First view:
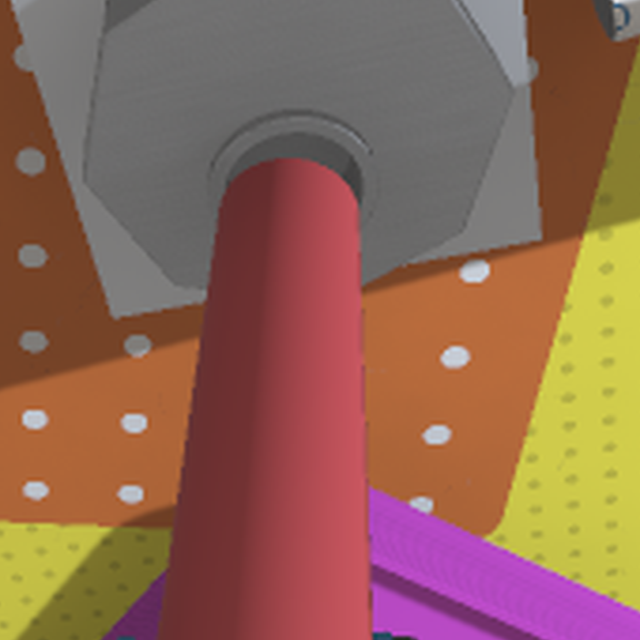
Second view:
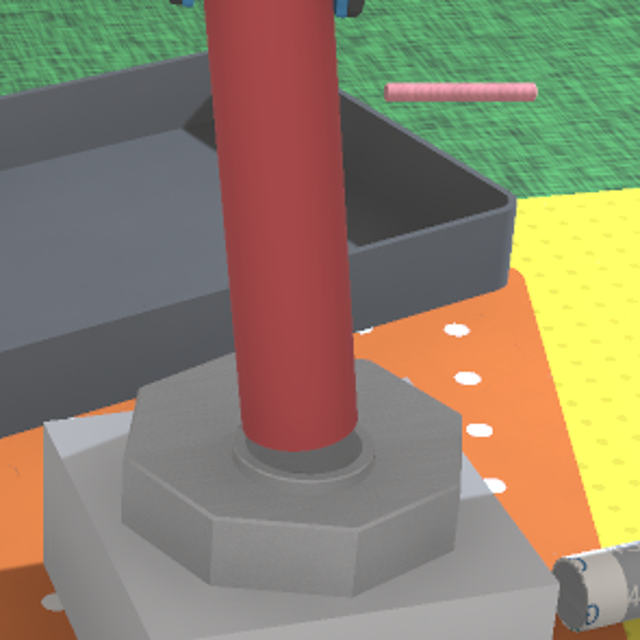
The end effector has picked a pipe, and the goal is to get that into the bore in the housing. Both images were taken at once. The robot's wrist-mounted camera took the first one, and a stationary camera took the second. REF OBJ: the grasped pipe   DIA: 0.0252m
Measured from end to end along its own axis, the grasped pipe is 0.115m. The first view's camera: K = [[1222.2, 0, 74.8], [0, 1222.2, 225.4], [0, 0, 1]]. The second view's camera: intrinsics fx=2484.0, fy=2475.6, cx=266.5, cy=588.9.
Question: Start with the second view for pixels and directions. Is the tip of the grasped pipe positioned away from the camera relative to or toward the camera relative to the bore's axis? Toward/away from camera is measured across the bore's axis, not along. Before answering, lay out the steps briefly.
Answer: The second view: tip at [299, 420], bore at [303, 442]
The first view: tip at [288, 218], bore at [293, 192]
Let g be the gap along the axis, d the offset away from the second view's camera, and s the offset to the right in the second view
s ≈ -1.3 mm
In the second view it looks 4.7 mm out along the axis: 0.85 g + 0.52 d = 4.7
In the first view it looks 4.4 mm out along the axis: 0.54 g - 0.79 d + 0.29 s = 4.4
Solving: g = 6.5 mm, d = -1.6 mm
Final answer: toward
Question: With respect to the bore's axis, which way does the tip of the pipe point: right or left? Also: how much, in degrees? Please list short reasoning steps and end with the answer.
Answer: Tip at [299, 420]
50 mm back along its center line: [284, 212]
If it were straight, that would be at [314, 211]
The difference has a component of 30.4 px left
At about 4.88 px/mm, that's 30.4 / 4.88 = 6.2 mm
Its rear end leans asin(6.2 / 50) = 7° that way, so its tip points right
Final answer: right, 7°
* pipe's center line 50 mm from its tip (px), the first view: [278, 399]
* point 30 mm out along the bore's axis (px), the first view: [311, 289]
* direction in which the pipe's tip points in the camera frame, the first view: [0.17, -0.54, 0.82]
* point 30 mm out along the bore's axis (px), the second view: [312, 322]
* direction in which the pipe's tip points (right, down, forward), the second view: [0.07, 0.82, 0.57]
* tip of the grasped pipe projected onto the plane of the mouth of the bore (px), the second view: [297, 446]
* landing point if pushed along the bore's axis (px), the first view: [284, 199]
